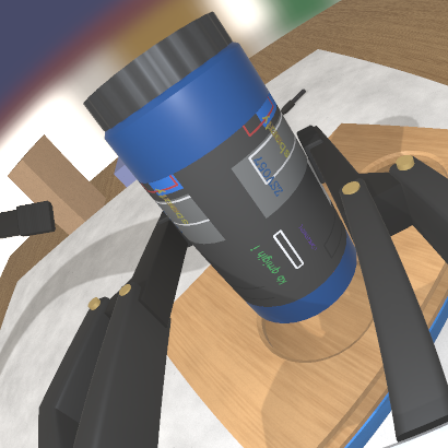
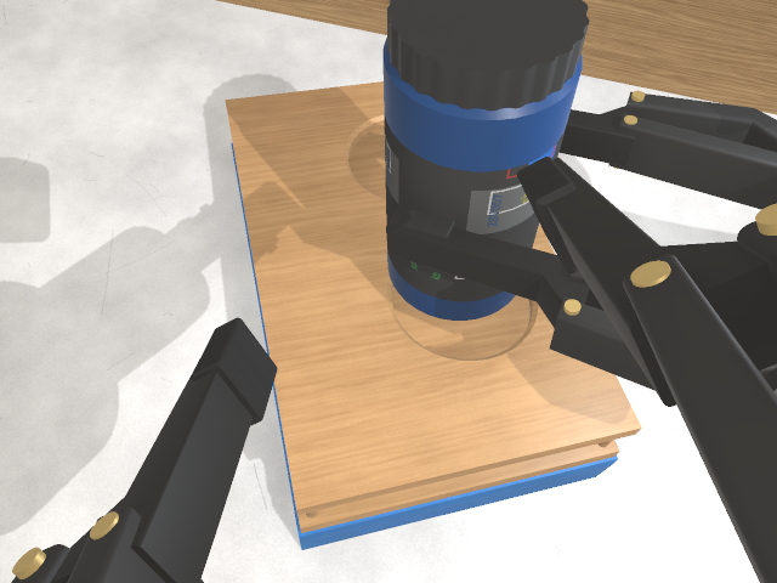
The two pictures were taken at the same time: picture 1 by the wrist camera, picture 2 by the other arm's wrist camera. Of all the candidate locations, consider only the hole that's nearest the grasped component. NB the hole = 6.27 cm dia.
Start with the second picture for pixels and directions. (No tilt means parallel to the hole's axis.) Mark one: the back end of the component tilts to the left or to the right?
left

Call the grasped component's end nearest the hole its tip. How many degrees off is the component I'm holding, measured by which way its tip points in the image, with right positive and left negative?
4°

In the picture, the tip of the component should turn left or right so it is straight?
left

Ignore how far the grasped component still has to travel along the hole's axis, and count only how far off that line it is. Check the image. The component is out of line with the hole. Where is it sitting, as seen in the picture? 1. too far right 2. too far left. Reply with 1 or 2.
2

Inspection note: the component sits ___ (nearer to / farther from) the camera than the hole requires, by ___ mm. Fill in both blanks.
Farther from, 1.4 mm

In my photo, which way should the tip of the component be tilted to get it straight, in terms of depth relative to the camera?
Toward the camera

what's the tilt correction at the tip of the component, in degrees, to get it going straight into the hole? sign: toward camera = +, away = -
+2°
